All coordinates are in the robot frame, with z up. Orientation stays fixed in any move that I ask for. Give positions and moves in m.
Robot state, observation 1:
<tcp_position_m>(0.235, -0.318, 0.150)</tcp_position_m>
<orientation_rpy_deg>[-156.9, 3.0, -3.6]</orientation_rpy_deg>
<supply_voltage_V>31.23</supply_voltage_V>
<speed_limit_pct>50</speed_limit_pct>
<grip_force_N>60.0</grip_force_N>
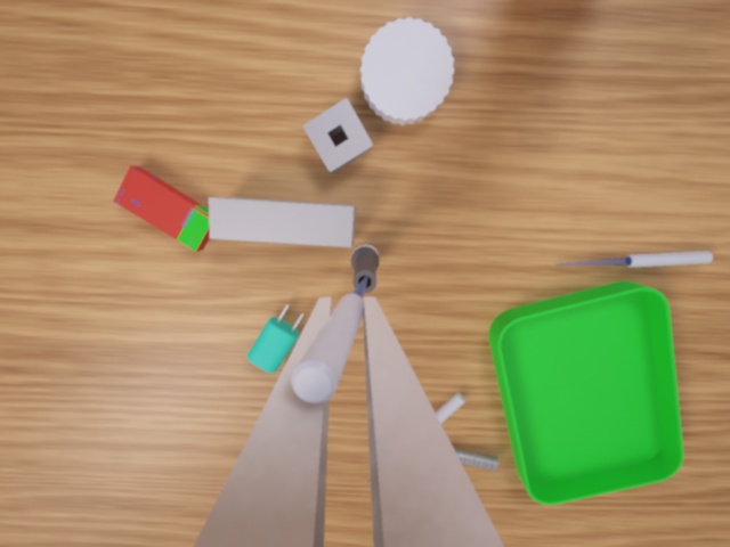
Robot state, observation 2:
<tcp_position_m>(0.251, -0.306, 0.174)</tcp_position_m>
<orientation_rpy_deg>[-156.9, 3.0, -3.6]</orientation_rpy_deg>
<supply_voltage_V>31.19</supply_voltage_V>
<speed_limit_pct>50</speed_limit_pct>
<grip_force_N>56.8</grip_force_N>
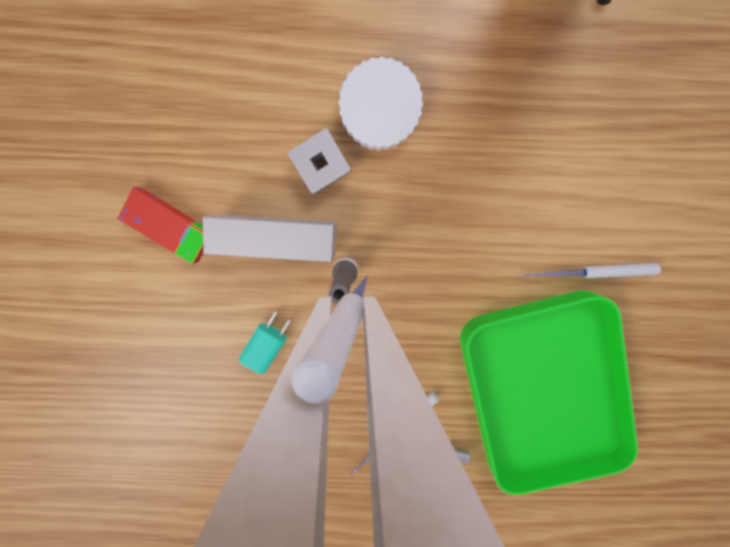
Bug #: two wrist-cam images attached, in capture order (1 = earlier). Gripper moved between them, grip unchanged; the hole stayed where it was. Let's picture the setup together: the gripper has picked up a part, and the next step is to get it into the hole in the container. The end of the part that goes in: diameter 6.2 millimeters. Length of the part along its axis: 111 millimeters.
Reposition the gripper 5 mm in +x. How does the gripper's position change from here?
(0.005, 0.000, 0.000)
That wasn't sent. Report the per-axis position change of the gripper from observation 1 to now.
(0.016, 0.012, 0.024)
